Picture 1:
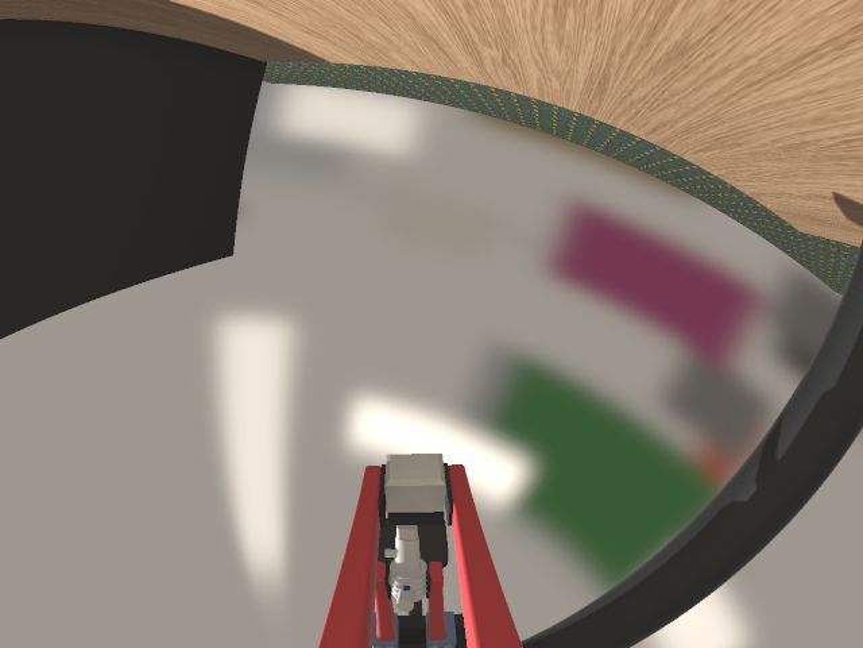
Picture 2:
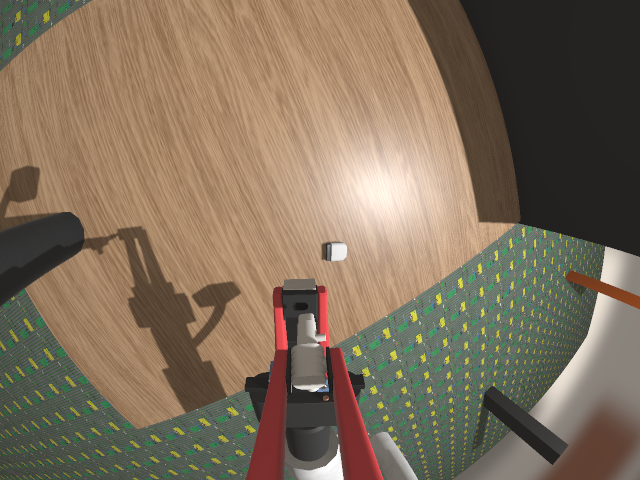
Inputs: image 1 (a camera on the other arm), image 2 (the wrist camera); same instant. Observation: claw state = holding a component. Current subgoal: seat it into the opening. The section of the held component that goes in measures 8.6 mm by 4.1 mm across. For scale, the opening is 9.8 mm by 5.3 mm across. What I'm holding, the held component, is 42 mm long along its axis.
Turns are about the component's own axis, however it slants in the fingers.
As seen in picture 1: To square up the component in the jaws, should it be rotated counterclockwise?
Yes
